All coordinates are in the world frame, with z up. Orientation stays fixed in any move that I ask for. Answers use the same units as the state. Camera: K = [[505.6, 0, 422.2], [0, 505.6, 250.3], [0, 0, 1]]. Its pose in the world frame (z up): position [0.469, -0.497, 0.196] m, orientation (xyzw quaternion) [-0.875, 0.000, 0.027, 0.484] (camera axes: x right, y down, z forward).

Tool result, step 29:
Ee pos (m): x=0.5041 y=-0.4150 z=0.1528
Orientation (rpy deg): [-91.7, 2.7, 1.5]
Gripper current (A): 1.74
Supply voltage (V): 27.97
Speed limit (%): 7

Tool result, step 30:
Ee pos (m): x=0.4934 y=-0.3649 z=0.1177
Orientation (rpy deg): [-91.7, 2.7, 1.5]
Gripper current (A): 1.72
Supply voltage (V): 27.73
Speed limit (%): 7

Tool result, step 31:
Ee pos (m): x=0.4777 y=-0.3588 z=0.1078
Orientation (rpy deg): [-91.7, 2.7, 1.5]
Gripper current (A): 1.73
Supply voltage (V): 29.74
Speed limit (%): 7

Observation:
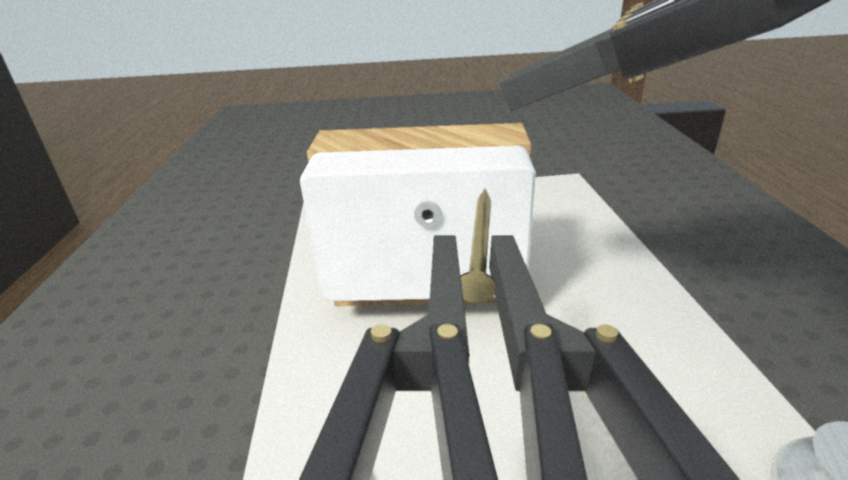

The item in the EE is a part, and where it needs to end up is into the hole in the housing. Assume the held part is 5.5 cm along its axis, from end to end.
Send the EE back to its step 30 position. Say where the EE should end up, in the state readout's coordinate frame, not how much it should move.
x=0.4934 y=-0.3649 z=0.1177

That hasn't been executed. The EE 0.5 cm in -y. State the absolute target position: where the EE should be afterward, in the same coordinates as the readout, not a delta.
x=0.4777 y=-0.3638 z=0.1078

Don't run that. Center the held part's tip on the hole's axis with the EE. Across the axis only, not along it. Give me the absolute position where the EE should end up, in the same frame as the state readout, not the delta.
x=0.4533 y=-0.3588 z=0.0749
